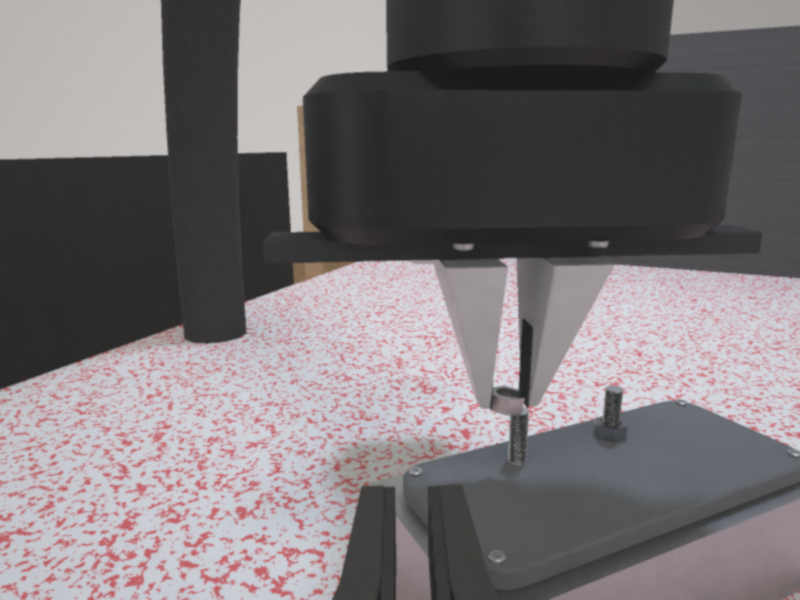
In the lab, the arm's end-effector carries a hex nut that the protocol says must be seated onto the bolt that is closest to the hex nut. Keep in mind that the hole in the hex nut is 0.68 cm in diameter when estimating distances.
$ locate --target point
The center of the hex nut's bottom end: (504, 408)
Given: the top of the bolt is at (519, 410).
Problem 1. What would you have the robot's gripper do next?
Swing the hex nut's back end 5.0° left, pivoting on its lower end. Move the hex nut 4 mm right and 8 mm away from the camera. Then push it straight on.
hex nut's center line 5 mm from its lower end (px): (507, 392)
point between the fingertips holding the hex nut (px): (505, 402)
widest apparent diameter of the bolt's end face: 19 px
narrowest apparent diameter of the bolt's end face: 8 px
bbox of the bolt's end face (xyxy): [510, 406, 529, 414]
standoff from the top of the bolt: 4 mm
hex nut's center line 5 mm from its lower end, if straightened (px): (505, 392)
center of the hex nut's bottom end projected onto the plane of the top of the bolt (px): (504, 420)
